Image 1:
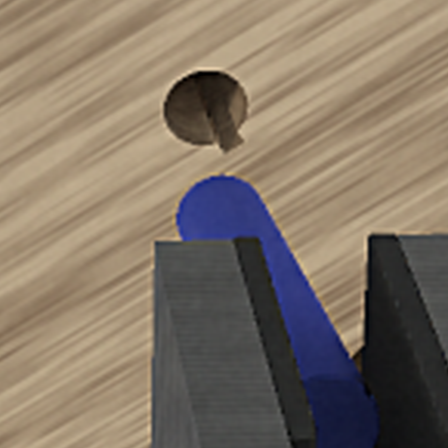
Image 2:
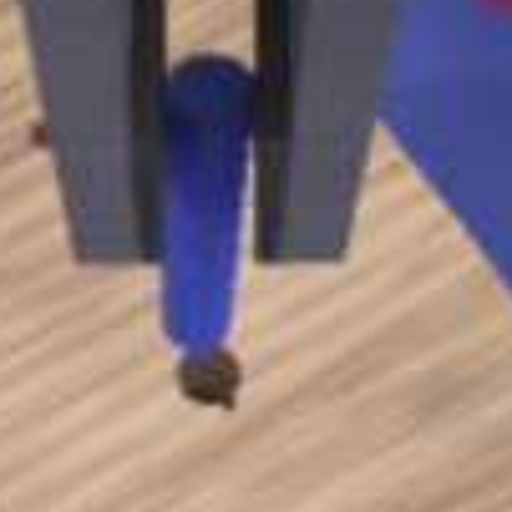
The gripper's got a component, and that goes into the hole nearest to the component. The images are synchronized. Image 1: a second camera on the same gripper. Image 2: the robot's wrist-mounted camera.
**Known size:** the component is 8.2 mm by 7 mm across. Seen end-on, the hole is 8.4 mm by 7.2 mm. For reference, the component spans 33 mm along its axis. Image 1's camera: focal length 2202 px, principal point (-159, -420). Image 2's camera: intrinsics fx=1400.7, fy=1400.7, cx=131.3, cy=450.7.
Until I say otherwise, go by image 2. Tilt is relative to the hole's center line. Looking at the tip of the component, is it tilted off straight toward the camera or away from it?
Toward

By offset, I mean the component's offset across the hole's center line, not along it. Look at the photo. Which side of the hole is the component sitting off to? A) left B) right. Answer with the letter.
A

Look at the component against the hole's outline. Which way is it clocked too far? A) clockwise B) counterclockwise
A
